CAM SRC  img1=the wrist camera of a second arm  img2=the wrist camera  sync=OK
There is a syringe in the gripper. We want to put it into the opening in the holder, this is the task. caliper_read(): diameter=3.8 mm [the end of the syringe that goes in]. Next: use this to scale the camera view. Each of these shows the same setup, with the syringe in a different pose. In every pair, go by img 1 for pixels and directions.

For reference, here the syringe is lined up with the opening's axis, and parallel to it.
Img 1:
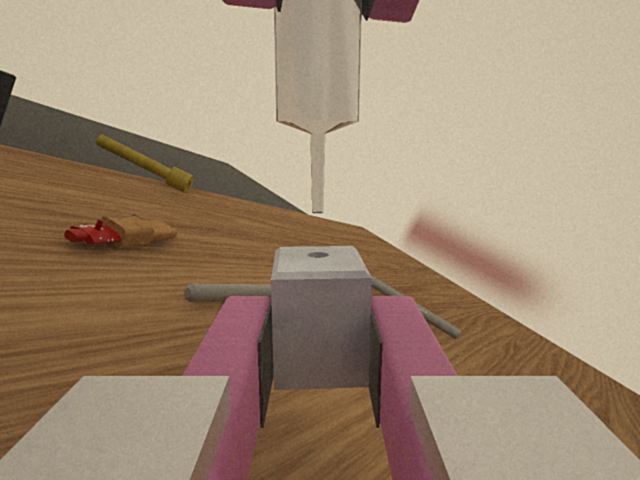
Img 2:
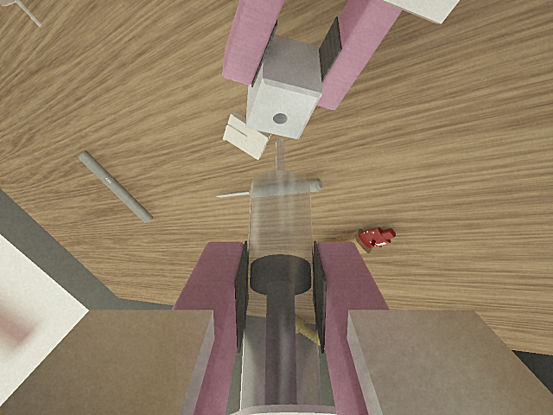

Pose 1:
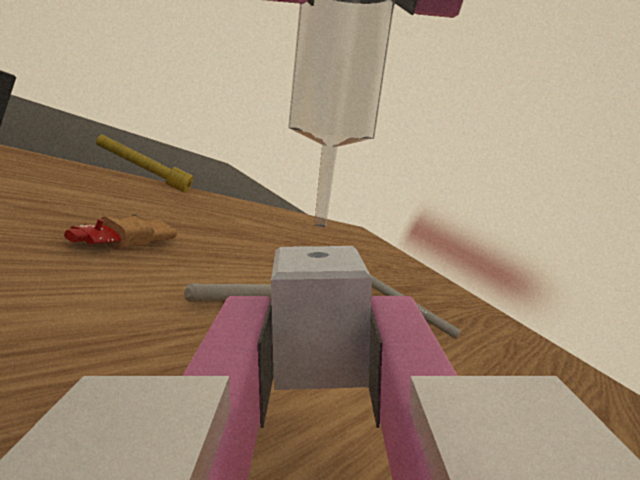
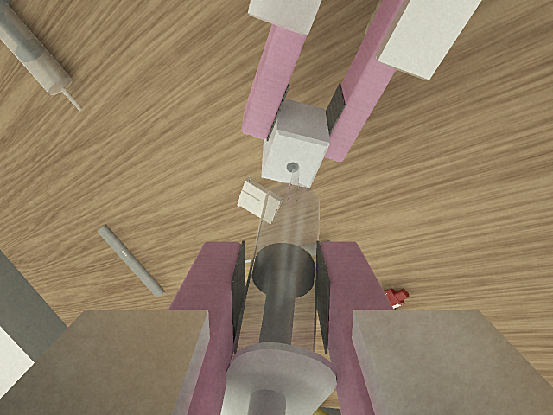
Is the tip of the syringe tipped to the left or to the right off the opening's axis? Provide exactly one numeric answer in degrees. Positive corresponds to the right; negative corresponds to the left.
-7
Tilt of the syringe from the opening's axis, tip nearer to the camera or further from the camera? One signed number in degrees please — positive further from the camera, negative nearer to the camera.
3
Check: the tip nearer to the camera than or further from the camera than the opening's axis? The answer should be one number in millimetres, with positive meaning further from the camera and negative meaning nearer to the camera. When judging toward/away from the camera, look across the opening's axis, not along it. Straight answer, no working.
-5
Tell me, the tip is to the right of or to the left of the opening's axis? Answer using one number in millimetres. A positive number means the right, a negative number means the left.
1
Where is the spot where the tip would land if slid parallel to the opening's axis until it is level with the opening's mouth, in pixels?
[320, 259]
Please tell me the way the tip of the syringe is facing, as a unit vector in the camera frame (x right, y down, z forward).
[-0.12, 0.95, 0.28]
